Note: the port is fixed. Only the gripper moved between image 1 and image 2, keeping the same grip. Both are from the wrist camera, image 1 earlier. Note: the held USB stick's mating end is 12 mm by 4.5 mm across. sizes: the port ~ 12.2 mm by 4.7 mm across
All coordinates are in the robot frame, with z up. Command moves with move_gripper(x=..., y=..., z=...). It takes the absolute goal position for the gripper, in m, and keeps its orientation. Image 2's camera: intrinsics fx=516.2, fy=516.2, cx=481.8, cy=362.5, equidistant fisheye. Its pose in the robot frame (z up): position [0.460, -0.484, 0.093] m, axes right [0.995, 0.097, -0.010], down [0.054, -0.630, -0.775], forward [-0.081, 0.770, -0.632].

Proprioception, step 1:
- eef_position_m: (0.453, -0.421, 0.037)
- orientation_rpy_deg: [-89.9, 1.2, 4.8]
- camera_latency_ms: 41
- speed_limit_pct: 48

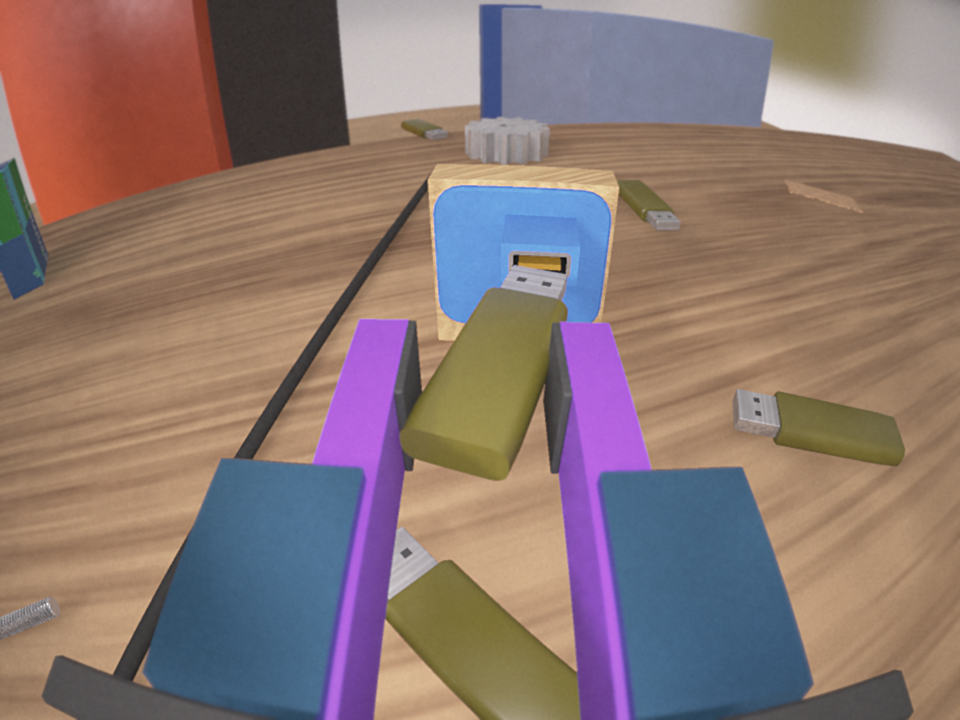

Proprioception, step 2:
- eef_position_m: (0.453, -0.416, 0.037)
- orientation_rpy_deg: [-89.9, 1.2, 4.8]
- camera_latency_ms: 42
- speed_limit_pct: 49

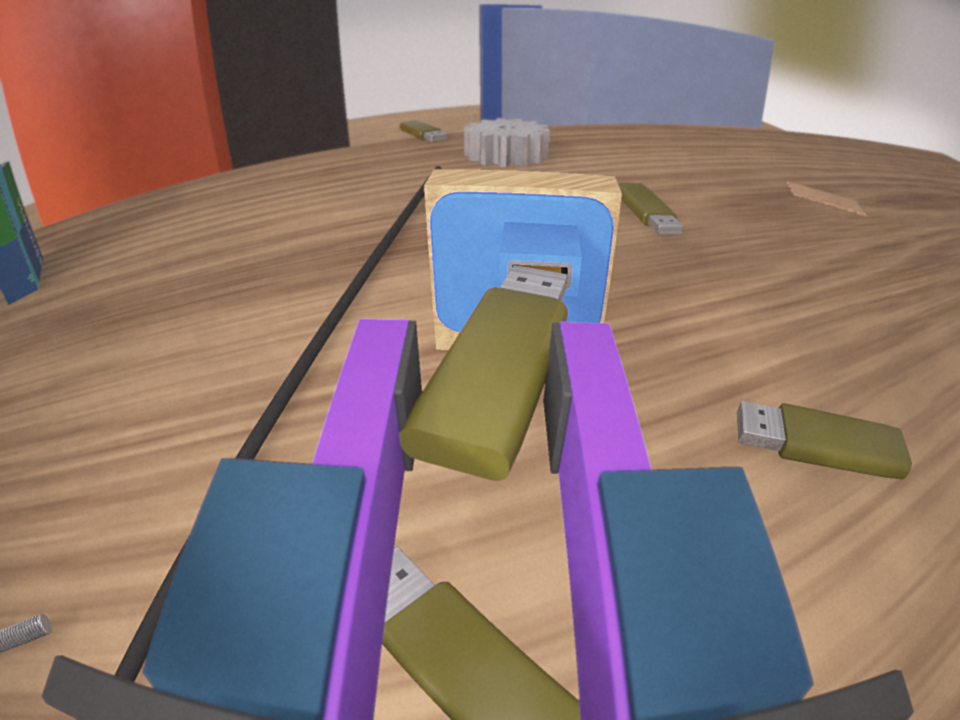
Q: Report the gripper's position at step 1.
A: (0.453, -0.421, 0.037)

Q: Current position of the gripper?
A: (0.453, -0.416, 0.037)
